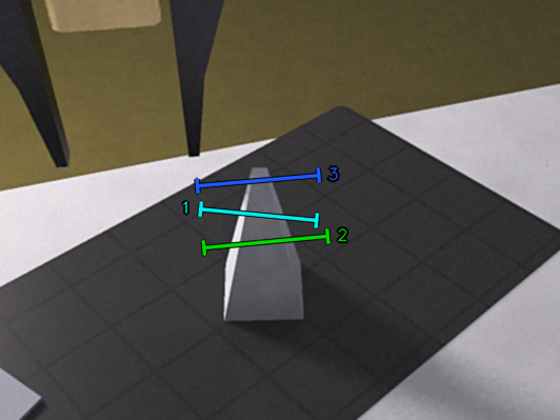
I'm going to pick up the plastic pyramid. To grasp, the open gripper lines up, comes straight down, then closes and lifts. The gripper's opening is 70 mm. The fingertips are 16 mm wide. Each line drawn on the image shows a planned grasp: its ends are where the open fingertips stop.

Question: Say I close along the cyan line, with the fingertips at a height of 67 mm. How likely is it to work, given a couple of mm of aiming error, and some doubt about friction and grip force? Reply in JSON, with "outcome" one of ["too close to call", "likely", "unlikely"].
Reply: {"outcome": "likely"}
